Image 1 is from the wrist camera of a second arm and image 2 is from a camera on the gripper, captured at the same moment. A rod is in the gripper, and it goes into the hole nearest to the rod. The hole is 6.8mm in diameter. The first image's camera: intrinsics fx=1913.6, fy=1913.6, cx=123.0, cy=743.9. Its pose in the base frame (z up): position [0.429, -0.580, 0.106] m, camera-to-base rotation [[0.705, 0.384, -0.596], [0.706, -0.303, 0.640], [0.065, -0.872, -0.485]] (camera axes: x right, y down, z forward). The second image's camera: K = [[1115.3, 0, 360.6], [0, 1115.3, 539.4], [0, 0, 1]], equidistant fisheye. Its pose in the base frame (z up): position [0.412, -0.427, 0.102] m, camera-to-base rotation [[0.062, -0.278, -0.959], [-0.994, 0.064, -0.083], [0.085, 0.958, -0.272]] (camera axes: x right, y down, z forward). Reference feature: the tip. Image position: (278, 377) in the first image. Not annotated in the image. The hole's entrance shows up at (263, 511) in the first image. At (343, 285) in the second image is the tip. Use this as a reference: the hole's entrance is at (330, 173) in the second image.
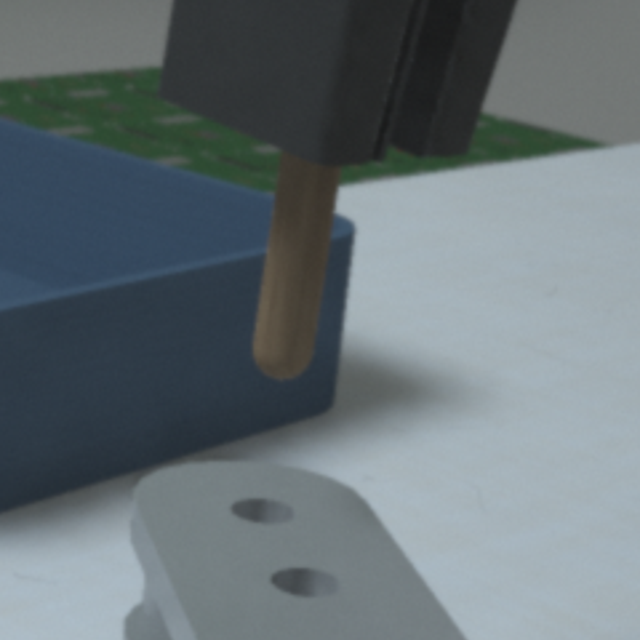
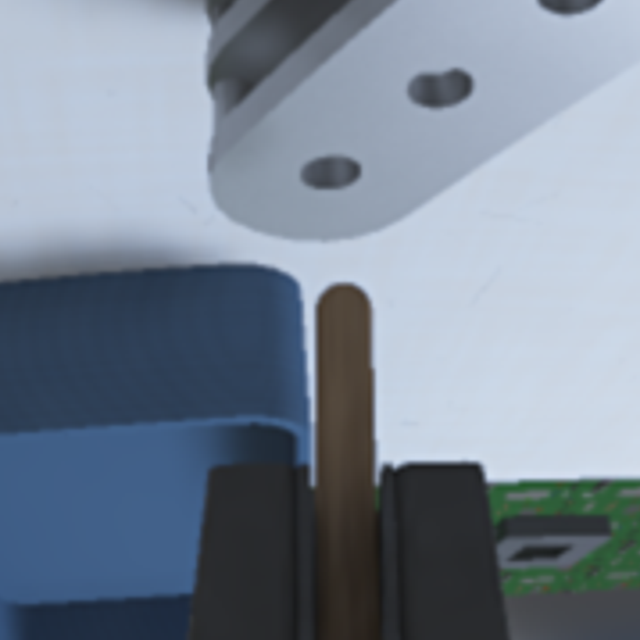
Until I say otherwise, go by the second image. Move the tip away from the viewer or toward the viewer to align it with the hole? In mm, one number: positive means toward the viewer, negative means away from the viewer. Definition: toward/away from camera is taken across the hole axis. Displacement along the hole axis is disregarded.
-0.3

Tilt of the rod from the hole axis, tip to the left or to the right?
Right

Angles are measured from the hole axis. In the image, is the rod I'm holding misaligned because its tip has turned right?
Yes

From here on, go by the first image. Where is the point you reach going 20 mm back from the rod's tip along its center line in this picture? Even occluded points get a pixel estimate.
(309, 172)

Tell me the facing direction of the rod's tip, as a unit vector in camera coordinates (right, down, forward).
[-0.11, 0.89, 0.44]

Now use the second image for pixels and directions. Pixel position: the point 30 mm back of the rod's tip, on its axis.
(347, 569)

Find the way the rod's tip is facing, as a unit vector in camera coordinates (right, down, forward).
[-0.02, -0.96, 0.28]

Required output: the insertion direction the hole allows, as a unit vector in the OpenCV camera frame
[-0.08, -0.96, 0.27]

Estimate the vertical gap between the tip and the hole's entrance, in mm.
14.4 mm

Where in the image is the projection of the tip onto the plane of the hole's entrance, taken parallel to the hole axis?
(333, 171)

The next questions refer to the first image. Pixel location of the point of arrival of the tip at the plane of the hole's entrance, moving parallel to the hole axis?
(264, 512)
